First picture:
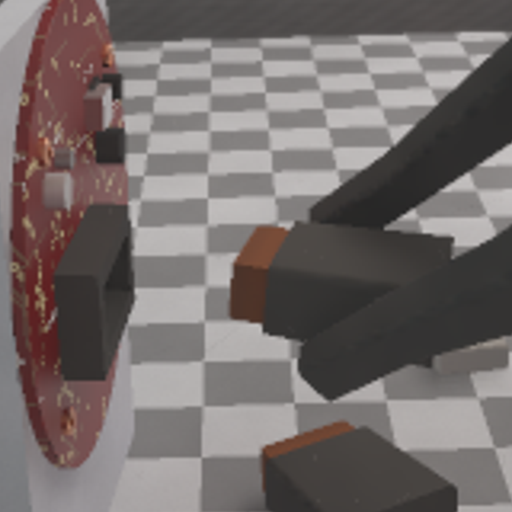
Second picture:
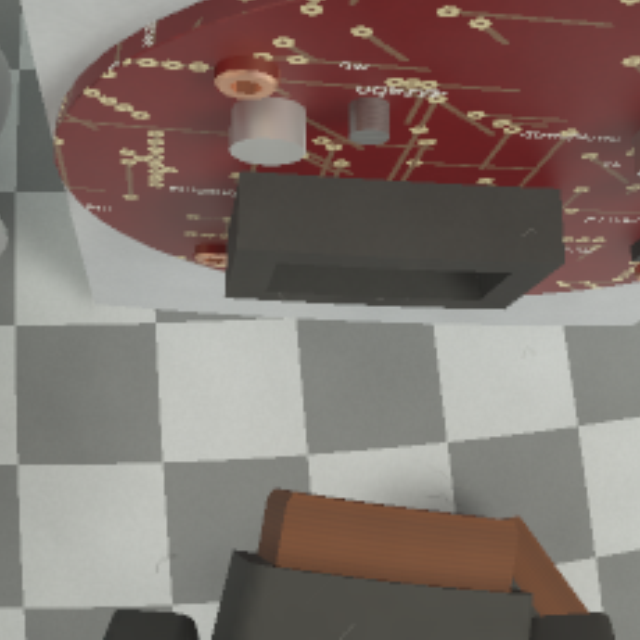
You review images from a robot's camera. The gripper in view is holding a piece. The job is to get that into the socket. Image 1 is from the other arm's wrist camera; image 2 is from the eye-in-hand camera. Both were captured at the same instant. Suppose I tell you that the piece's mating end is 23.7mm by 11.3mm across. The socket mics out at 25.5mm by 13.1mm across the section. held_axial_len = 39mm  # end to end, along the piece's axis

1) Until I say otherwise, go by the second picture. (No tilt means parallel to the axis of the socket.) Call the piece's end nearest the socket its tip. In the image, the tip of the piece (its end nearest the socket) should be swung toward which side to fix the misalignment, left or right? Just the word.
left
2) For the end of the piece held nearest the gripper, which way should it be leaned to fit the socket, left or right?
right
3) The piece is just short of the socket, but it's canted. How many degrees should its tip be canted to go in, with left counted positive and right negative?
+8°
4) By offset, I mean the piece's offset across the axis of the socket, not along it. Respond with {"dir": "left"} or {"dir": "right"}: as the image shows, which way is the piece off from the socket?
{"dir": "right"}
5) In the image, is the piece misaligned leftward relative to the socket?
No
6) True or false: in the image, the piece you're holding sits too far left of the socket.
False
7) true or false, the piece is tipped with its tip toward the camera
true
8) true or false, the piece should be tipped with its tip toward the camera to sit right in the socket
false
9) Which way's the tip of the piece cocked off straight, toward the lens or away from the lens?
Toward
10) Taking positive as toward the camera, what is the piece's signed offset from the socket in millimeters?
+4.6 mm
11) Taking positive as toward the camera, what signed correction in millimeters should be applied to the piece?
-4.6 mm
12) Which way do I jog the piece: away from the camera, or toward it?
away
